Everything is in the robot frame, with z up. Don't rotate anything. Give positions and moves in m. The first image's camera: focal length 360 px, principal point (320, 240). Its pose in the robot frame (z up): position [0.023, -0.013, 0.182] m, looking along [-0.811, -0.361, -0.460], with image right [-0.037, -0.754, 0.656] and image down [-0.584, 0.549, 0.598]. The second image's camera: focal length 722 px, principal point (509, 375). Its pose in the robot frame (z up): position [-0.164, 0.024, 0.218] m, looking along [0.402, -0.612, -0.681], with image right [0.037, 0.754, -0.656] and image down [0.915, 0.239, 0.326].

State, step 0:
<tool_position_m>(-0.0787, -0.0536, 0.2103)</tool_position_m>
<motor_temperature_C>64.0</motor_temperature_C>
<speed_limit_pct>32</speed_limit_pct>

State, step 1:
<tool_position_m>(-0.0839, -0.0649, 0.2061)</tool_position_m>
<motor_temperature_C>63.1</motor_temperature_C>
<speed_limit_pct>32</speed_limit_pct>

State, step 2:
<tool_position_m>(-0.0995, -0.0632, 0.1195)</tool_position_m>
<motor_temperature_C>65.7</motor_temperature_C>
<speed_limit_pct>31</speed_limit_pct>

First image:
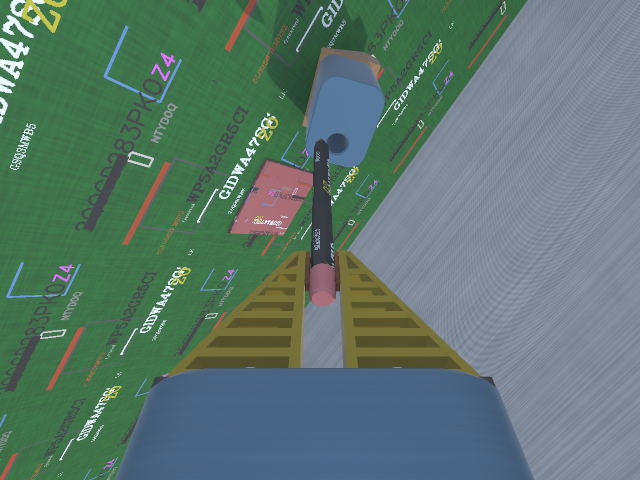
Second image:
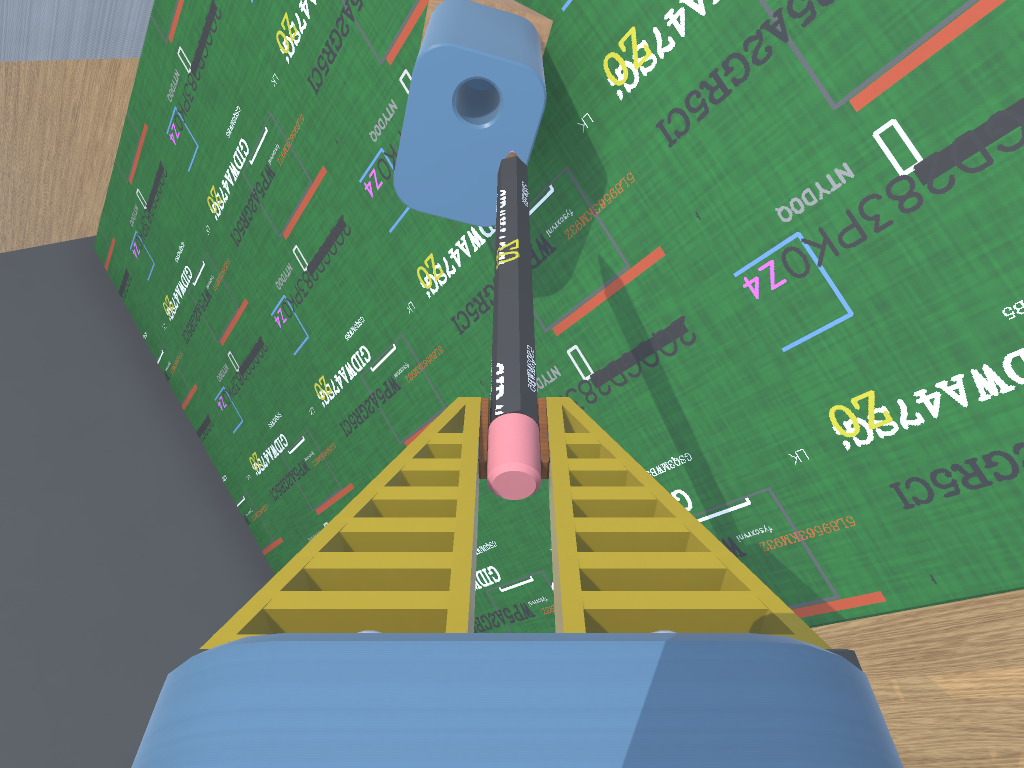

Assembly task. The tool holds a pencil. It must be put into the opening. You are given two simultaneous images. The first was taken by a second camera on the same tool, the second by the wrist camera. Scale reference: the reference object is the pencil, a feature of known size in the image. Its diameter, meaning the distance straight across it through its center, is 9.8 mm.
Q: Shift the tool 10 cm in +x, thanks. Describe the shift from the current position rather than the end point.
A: (0.1000, 0.0000, 0.0000)

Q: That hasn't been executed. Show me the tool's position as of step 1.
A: (-0.0839, -0.0649, 0.2061)
